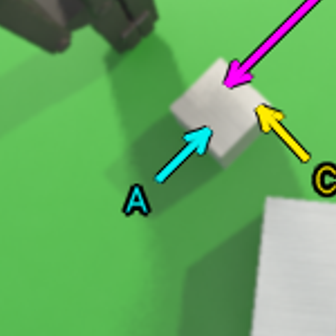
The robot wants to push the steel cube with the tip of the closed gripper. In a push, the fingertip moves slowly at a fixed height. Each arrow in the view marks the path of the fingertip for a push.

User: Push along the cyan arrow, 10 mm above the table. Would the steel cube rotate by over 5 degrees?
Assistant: No
